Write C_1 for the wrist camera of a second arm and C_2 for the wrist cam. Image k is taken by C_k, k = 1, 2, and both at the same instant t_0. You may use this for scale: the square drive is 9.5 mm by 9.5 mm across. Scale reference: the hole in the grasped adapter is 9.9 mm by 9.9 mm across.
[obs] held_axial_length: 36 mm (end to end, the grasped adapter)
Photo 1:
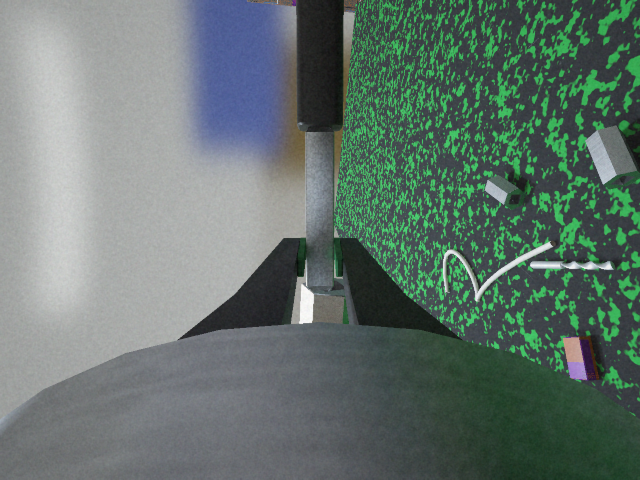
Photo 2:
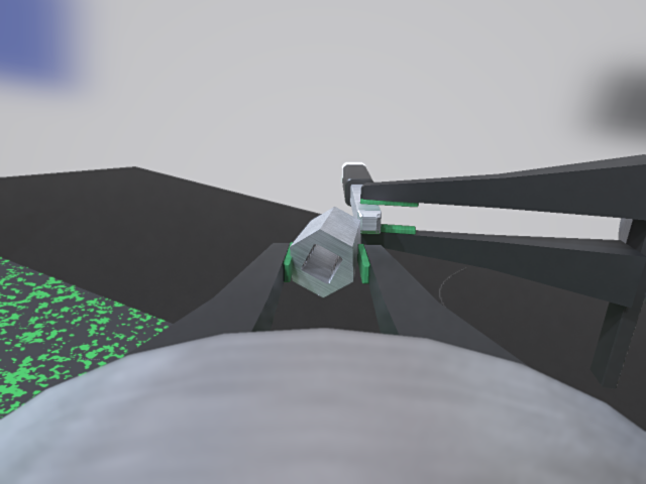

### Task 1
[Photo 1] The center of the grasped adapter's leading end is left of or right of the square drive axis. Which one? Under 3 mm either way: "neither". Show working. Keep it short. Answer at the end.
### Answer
Leading end at (330, 285), square drive at (320, 288)
Gap along the axis ≈ 1.7 mm
Pushed straight on, it lands at (330, 281)
Its miss has a component of 10.3 px right
Scale that way ≈ 2.74 px/mm
Offset = 10.3 / 2.74 = 3.8 mm
=> right

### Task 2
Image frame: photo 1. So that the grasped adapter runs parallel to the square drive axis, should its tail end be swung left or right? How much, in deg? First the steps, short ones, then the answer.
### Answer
Leading end at (330, 285)
10 mm back along its center line: (328, 310)
If it were straight, that would be at (330, 311)
The difference has a component of 1.6 px left
At about 2.6 px/mm, that's 1.6 / 2.6 = 0.6 mm
Its tail end leans asin(0.6 / 10) = 3° that way, so its leading end points right
=> right, 3°

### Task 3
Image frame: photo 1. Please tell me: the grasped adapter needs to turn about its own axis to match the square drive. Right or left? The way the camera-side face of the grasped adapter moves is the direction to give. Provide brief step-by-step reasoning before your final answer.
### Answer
Across its leading end, its midline runs from (307, 288) to (351, 283)
Matched to the square drive, that would run from (305, 284) to (355, 287)
So it's rolled about 26° right
=> left

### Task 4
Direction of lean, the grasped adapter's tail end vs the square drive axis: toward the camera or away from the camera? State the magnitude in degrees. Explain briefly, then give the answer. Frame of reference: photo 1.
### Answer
Leading end at (330, 285)
10 mm back along its center line: (328, 310)
If it were straight, that would be at (330, 311)
The difference has a component of 1.0 px away from the camera
At about 0.72 px/mm, that's 1.0 / 0.72 = 1.4 mm
Its tail end leans asin(1.4 / 10) = 8° that way, so its leading end points toward the camera
=> away, 8°

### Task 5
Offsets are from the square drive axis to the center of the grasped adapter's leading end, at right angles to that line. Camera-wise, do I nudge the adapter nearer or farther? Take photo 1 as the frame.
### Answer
nearer
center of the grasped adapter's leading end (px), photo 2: (336, 234)
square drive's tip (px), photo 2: (369, 223)
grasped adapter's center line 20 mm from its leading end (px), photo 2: (328, 248)
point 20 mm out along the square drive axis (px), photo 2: (374, 240)
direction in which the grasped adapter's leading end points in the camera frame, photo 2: [0.15, -0.27, 0.95]
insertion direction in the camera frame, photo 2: [0.02, -0.33, 0.94]
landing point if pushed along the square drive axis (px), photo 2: (336, 232)
